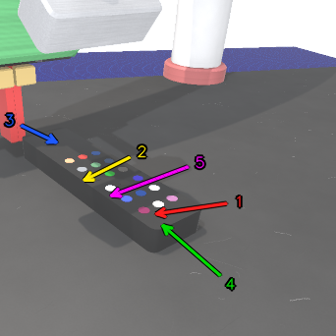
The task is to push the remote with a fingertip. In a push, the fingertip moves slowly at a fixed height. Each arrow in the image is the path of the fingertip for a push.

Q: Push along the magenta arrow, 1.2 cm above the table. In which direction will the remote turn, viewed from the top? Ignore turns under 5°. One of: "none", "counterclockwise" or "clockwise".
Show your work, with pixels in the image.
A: The push goes from (187, 167) to (111, 195).
In the image, it goes mostly left.
The center of mass is at (98, 177). Projected to the push's height, it's at (99, 173).
The push's line passes below the center of mass.
Pushing left, below the center of mass, turns it clockwise.
Answer: clockwise
